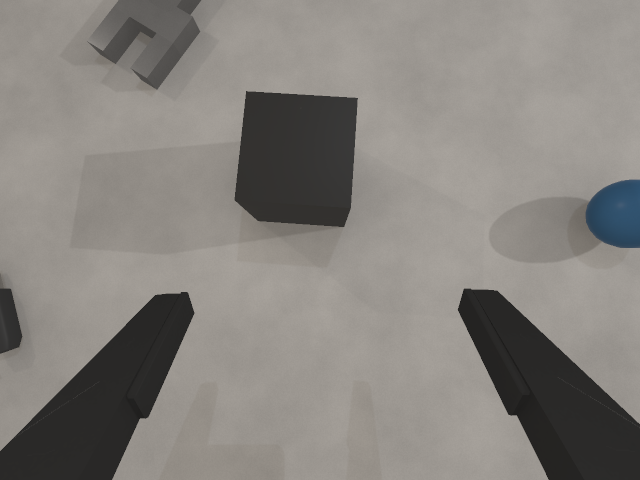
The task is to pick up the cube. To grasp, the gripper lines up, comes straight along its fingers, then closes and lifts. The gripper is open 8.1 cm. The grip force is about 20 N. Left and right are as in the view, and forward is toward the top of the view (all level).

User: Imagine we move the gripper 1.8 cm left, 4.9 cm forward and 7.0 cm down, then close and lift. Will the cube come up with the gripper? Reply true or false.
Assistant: true

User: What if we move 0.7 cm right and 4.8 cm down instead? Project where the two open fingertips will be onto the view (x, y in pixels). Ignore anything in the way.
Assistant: (250, 294) and (431, 292)

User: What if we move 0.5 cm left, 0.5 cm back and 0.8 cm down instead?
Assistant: (183, 315) and (433, 312)
